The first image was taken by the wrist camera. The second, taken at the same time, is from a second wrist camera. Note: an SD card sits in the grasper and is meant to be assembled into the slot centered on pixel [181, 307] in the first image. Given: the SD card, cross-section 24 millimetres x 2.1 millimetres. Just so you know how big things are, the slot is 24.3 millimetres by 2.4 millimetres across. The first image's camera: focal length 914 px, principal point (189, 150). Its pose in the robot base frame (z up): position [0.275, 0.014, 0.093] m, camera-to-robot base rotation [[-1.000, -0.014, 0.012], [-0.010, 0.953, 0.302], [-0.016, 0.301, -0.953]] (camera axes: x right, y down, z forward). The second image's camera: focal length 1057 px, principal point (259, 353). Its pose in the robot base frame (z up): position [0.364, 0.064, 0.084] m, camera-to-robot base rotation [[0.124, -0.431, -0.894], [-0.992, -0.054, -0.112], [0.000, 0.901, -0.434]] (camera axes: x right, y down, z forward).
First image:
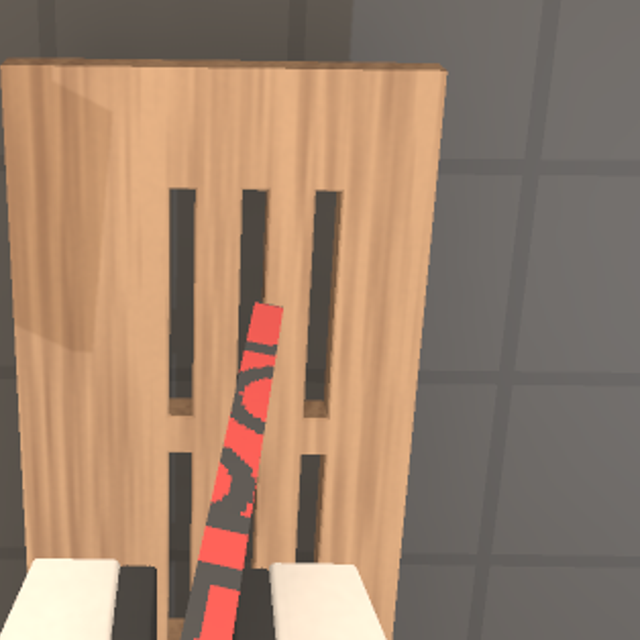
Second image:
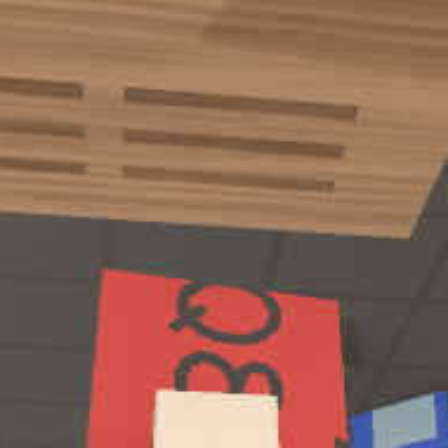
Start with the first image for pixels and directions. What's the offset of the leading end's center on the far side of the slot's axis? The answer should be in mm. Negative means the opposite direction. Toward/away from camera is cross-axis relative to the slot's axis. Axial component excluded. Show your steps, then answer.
The first image: leading end at (246, 440), slot at (181, 307)
The second image: leading end at (221, 290), slot at (242, 105)
Let g be the gap along the axis, d the offset away from the first image's camera, and s the offset to the right in the first image
s ≈ 5.5 mm
In the first image it looks 9.8 mm out along the axis: 0.46 g + 0.89 d - 0.06 s = 9.8
In the second image it looks 18.2 mm out along the axis: 0.78 g - 0.05 d + 0.63 s = 18.2
Solving: g = 19.0 mm, d = 1.6 mm
Final answer: 1.6

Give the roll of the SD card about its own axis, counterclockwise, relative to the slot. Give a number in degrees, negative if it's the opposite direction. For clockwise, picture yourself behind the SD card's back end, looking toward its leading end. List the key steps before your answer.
Across its leading end, its midline runs from (232, 437) to (259, 443)
Matched to the slot, that would run from (232, 438) to (259, 441)
So it's rolled about 7° clockwise
Final answer: -7

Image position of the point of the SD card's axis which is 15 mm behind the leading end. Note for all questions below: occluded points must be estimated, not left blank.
(219, 585)

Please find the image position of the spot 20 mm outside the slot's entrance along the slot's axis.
(174, 430)

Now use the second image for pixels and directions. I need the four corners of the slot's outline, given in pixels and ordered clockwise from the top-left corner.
(125, 88), (359, 107), (354, 122), (125, 103)

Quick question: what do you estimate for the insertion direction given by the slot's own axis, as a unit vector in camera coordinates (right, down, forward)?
[0.00, -0.90, 0.43]

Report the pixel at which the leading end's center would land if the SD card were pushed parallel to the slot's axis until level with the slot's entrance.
(223, 136)

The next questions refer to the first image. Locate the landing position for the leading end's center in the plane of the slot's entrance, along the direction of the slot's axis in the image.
(237, 321)
